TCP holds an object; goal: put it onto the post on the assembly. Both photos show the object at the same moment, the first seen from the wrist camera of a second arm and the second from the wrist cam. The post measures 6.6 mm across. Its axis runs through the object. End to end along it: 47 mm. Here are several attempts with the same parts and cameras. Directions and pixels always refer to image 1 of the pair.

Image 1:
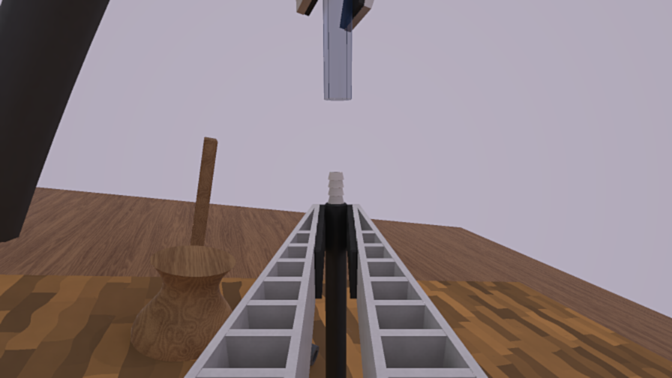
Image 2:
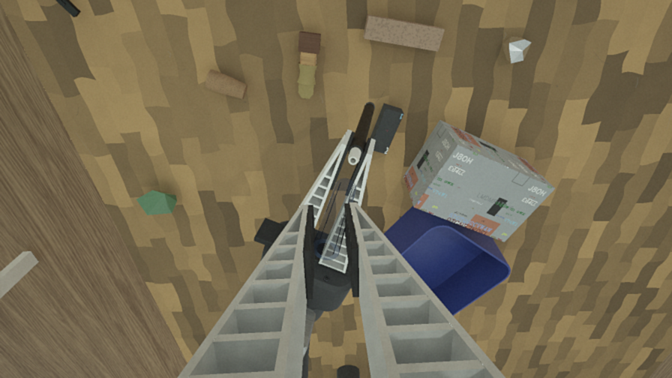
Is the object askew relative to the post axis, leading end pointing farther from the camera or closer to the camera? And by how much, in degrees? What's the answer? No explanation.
4° farther
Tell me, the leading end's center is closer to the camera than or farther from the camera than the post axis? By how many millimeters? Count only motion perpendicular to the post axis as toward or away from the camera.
2.3 mm closer
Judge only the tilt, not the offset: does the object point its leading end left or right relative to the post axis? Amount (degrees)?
0°

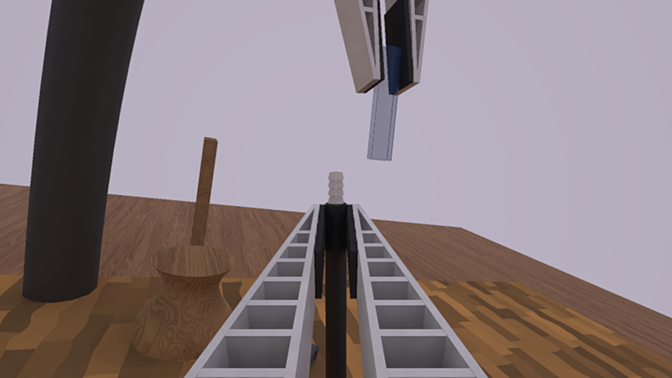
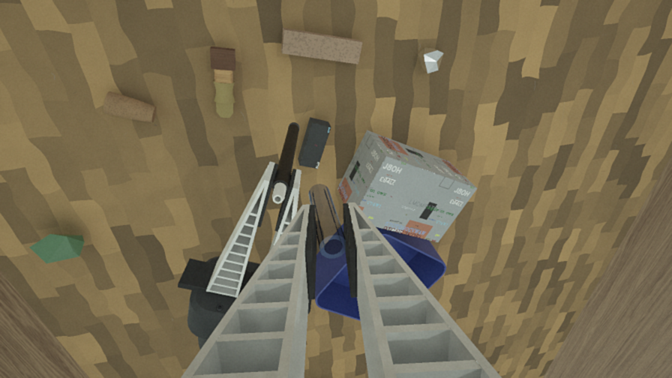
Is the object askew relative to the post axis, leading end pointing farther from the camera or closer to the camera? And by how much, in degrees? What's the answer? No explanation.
6° closer
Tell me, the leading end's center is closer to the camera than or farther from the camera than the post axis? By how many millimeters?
13.5 mm farther
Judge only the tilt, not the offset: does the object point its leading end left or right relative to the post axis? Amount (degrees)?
5° left

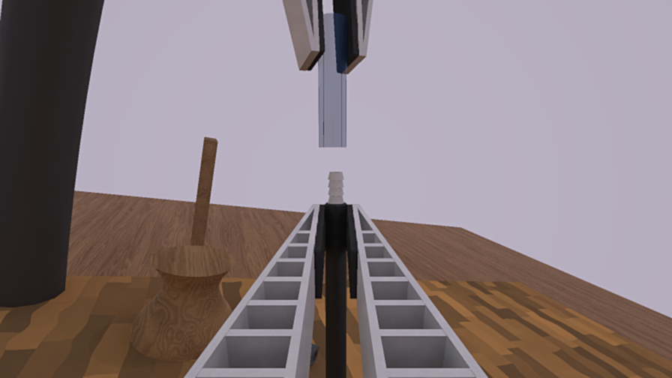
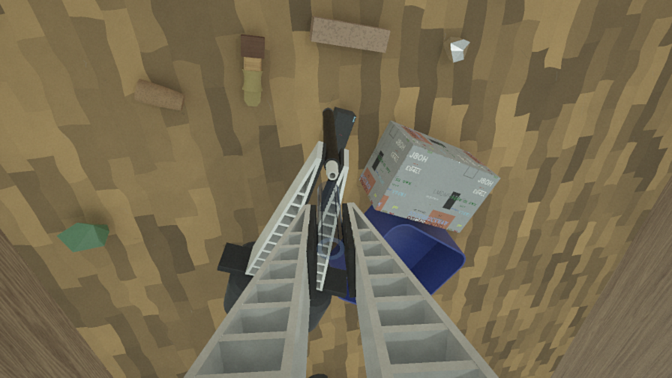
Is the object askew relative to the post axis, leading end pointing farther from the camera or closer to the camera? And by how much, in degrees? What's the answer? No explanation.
0°
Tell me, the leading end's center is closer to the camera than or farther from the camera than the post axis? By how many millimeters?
3.7 mm closer
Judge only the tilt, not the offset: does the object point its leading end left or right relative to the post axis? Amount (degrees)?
0°
